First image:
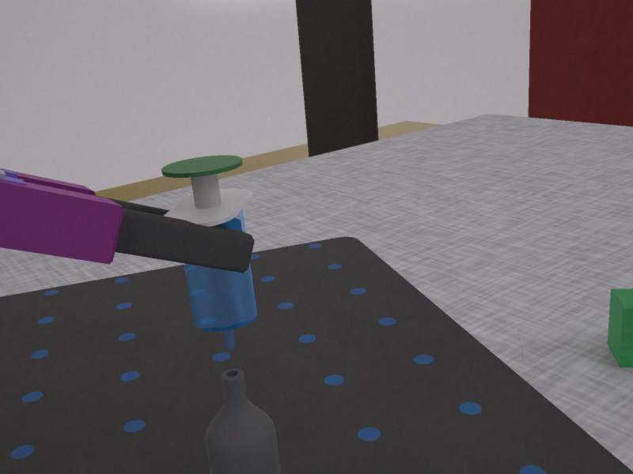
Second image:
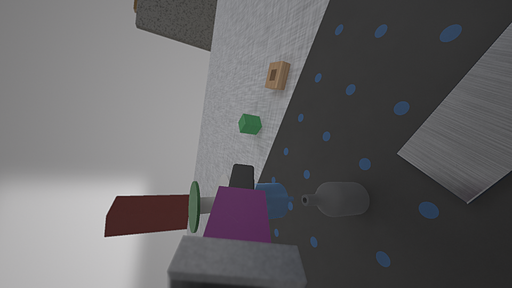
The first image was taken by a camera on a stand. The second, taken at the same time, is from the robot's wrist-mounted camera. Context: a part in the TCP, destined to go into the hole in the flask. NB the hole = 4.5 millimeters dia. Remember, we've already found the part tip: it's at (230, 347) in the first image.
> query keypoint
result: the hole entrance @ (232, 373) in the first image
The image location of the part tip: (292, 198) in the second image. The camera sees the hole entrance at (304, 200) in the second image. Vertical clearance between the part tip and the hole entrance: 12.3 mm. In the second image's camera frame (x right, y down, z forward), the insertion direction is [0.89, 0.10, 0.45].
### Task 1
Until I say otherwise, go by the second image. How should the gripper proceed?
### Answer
Move the part 1.5 mm down in the image and 0.8 mm away from the camera. Then guide it straight in.
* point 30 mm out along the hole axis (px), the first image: (222, 303)
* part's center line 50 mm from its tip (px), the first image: (211, 222)
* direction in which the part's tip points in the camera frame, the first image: [0.10, 0.95, 0.30]
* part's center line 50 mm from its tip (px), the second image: (228, 203)
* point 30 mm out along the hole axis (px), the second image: (271, 201)
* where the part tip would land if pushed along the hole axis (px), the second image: (305, 198)
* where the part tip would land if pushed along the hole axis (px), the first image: (234, 375)
